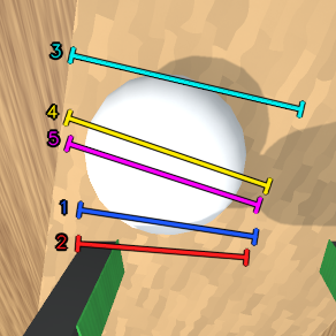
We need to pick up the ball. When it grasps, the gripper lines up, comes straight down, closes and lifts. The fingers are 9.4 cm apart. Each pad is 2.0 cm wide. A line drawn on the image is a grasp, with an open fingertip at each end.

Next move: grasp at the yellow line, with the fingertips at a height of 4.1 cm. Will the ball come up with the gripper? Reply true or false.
true
